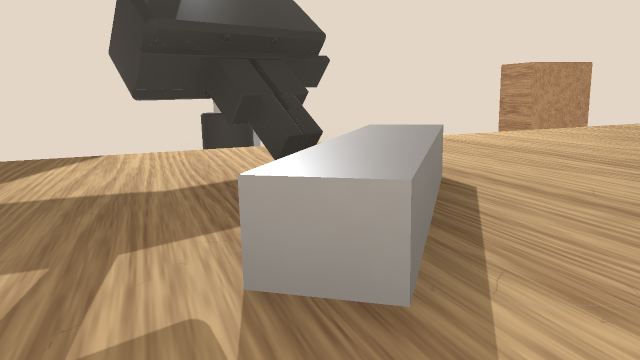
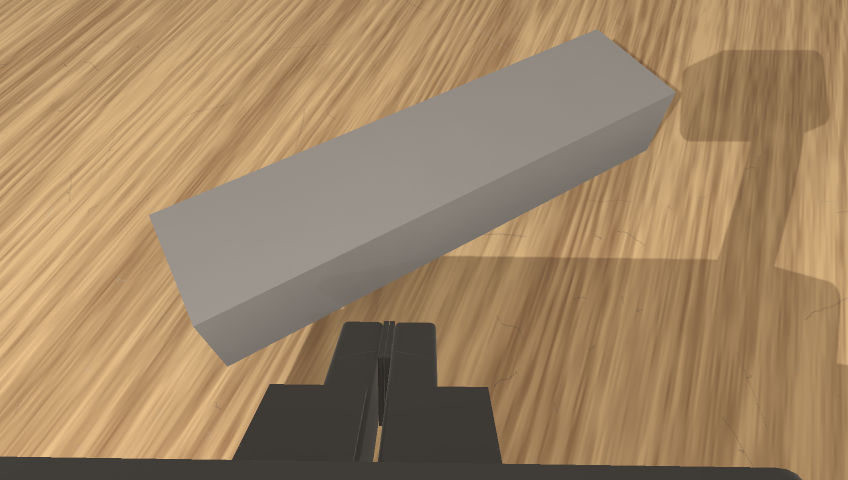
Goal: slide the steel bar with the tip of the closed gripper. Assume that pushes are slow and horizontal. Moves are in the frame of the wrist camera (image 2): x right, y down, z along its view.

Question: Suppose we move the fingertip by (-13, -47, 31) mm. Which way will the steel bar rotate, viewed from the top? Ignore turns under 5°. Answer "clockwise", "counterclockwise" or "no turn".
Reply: clockwise

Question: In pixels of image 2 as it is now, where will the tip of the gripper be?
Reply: (357, 196)
